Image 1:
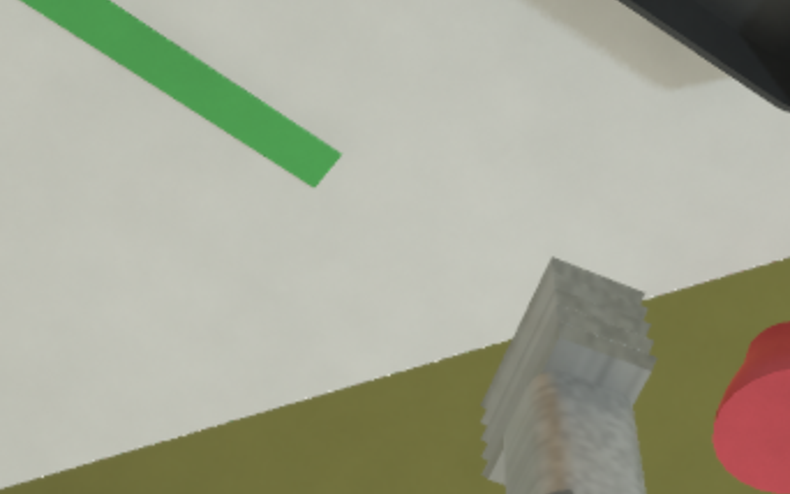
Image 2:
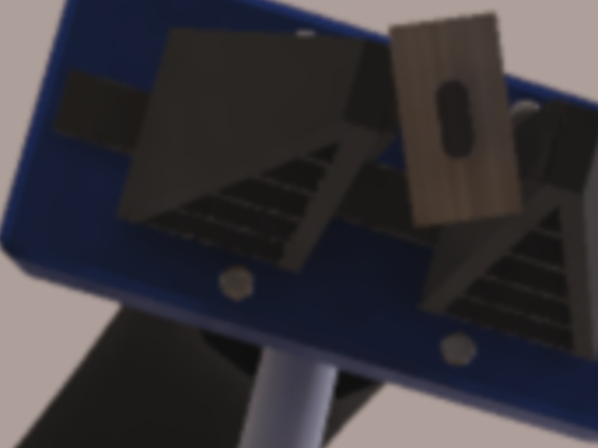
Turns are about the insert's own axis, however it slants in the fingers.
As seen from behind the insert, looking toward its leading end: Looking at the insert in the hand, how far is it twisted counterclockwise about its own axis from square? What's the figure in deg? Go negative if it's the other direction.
-24.7
